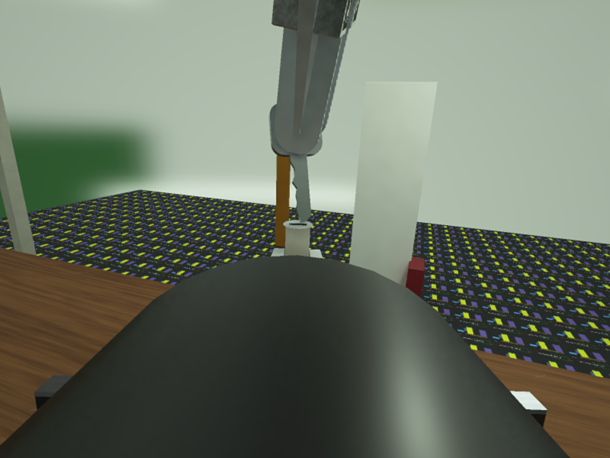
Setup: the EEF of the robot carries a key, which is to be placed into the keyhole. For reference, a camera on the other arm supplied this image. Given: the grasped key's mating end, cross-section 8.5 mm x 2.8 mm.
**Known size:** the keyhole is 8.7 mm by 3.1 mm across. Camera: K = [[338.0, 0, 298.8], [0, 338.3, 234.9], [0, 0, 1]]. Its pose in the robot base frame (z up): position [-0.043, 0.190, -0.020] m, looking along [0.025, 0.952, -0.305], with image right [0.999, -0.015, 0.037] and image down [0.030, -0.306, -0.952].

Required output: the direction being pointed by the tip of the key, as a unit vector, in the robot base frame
[0.11, -0.32, -0.94]

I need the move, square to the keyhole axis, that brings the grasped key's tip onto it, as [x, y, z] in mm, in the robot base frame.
[-2.4, -2.6, 0.0]

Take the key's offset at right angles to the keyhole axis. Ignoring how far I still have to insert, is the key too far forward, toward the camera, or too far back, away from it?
It's too far back.

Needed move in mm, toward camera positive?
3 mm

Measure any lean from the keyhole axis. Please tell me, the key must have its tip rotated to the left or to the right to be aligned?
To the left.

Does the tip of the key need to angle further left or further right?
Further left

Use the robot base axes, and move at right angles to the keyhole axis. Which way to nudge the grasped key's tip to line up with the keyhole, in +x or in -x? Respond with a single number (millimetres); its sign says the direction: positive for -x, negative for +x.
2

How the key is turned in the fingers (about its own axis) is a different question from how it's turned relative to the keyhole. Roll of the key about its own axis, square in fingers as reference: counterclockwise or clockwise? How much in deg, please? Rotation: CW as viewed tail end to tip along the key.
Can't tell exactly from this view: probably between 10° counterclockwise and 38° counterclockwise. I'd look again from closer, or from another side.

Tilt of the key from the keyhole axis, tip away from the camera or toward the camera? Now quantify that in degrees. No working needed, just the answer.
20° toward

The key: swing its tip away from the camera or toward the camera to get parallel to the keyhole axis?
Away

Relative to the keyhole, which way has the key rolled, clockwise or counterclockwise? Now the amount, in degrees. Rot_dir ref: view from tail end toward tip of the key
Unclear from this view: probably between 11° clockwise and 17° counterclockwise. A closer look or another angle would help.

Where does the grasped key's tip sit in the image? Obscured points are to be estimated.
(302, 221)

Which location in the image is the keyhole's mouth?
(298, 224)

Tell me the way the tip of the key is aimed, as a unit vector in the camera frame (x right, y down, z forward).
[0.08, 1.00, -0.01]

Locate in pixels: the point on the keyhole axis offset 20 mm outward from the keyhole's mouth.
(299, 183)

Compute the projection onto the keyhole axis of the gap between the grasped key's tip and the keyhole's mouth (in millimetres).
1

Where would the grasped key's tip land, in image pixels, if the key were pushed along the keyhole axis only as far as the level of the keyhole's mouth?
(302, 223)
